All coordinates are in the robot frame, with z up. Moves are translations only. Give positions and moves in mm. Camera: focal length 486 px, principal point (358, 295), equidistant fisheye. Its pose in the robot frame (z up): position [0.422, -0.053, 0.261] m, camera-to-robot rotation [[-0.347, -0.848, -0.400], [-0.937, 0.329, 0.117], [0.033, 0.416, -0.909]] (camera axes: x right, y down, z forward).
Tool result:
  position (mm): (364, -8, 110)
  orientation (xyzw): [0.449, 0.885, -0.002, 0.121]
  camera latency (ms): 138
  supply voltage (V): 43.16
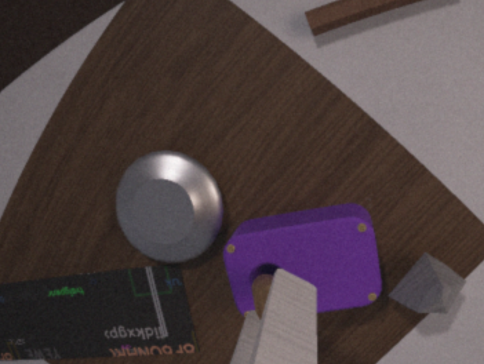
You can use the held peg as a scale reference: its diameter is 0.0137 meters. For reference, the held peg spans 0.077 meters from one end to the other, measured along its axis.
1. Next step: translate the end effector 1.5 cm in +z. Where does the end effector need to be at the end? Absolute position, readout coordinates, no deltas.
(364, -8, 125)
